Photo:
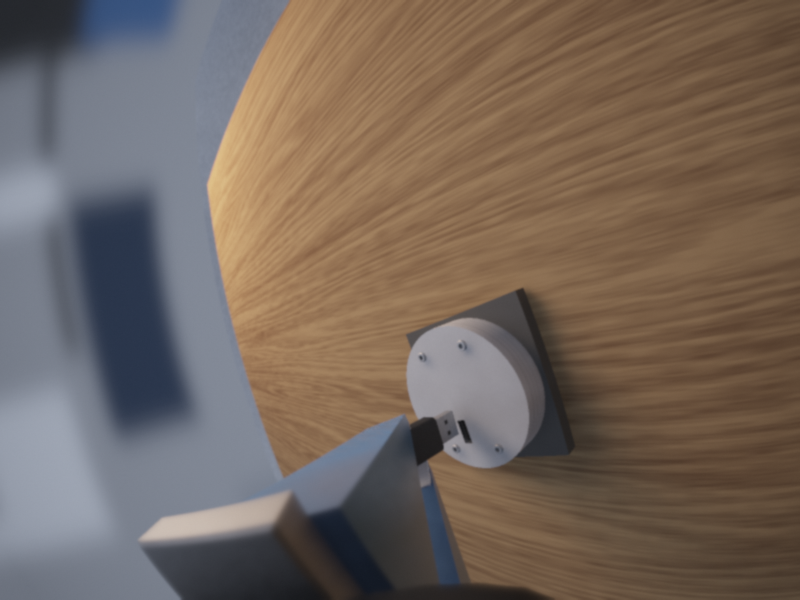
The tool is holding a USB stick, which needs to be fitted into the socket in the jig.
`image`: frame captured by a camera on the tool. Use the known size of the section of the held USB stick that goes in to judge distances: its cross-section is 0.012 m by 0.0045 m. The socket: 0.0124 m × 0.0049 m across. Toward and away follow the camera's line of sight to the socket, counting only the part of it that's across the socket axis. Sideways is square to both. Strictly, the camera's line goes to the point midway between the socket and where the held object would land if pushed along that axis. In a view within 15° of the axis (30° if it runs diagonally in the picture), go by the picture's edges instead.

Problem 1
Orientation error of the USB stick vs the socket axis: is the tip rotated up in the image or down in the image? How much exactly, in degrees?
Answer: Down, 2°
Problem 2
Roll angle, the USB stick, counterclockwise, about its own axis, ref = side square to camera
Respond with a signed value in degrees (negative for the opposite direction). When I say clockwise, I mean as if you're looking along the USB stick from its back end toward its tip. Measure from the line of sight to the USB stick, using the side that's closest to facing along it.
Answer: -23
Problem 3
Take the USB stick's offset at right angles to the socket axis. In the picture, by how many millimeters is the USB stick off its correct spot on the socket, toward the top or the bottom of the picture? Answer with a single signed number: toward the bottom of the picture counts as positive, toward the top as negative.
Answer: -7 mm
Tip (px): (452, 422)
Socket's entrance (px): (464, 431)
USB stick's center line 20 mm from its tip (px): (421, 440)
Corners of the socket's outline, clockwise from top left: (456, 420), (464, 420), (472, 443), (465, 443)
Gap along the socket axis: 4 mm
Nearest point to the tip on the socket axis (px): (458, 436)
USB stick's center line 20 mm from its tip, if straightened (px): (421, 442)
